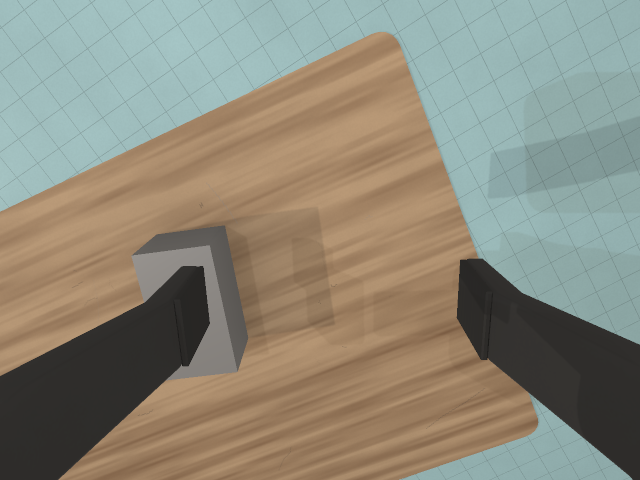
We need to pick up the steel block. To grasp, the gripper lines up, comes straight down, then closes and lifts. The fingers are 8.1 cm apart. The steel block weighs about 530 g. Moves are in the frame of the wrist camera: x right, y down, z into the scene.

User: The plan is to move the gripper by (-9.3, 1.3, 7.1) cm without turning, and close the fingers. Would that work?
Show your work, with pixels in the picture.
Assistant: Open fingertips: (46, 305) and (215, 301)
Their height above the table: 1.9 cm
Way in: a finger hits the steel block at (208, 292).
Answer: No.

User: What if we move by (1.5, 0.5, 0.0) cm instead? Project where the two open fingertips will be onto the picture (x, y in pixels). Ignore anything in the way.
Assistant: (253, 309) and (504, 303)

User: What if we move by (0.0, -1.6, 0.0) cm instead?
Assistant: (207, 245) and (457, 238)
